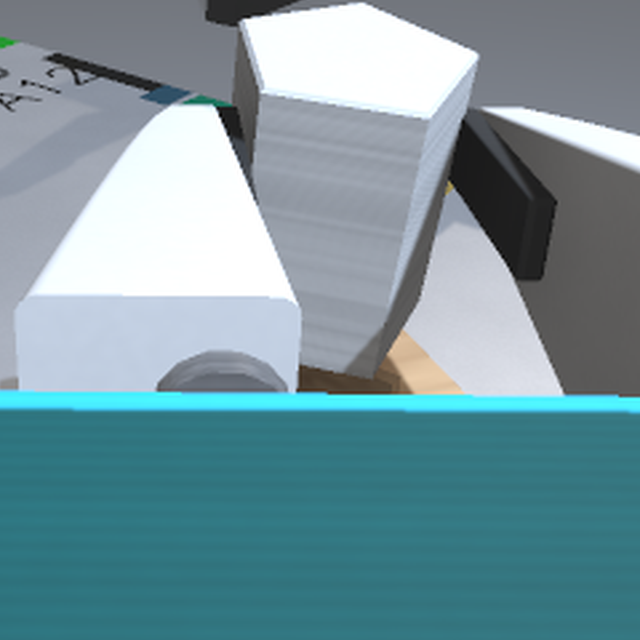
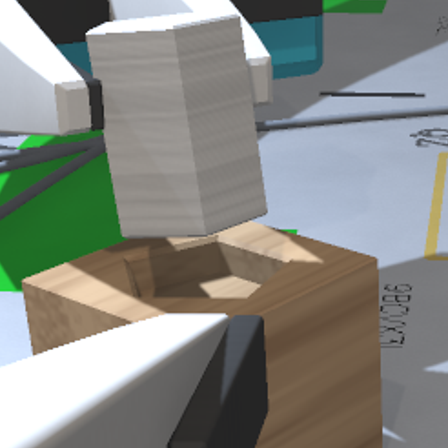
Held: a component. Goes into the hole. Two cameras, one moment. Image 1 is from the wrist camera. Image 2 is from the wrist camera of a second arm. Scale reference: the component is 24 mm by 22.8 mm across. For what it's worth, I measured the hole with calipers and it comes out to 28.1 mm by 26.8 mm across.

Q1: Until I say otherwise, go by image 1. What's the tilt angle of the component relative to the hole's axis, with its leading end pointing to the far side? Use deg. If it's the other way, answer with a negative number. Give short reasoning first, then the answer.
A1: Leading end at (312, 304)
30 mm back along its center line: (349, 76)
If it were straight, that would be at (339, 58)
The difference has a component of 13.7 px to the near side
At about 3.22 px/mm, that's 13.7 / 3.22 = 4.3 mm
Its back end leans asin(4.3 / 30) = 8° that way, so its leading end points to the far side
So: +8

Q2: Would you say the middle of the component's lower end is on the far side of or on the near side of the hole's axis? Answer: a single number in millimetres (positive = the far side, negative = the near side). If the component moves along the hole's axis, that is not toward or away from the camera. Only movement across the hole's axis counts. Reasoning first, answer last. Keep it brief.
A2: Image 1: leading end at (312, 304), hole at (281, 401)
Image 2: leading end at (192, 222), hole at (203, 267)
Let g be the gap along the axis, d the offset away from image 1's camera, and s the offset to the right in image 1
s ≈ 2.3 mm
In image 1 it looks 11.2 mm out along the axis: 0.78 g + 0.63 d - 0.01 s = 11.2
In image 2 it looks 7.7 mm out along the axis: 0.93 g - 0.37 d - 0.08 s = 7.7
Solving: g = 10.4 mm, d = 4.9 mm
So: +4.9

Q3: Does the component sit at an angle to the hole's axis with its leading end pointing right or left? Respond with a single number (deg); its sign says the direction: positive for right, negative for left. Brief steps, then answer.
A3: Leading end at (312, 304)
30 mm back along its center line: (349, 76)
If it were straight, that would be at (339, 58)
The difference has a component of 11.0 px right
At about 10.12 px/mm, that's 11.0 / 10.12 = 1.1 mm
Its back end leans asin(1.1 / 30) = 2° that way, so its leading end points left
So: -2

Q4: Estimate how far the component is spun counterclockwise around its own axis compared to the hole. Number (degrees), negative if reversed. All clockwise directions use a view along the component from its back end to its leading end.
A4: -15
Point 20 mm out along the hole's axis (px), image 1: (296, 252)
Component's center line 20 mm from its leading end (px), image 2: (173, 101)
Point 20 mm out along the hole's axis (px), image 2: (193, 156)
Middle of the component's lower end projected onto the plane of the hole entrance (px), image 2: (197, 280)
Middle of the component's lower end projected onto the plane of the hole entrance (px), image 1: (304, 377)
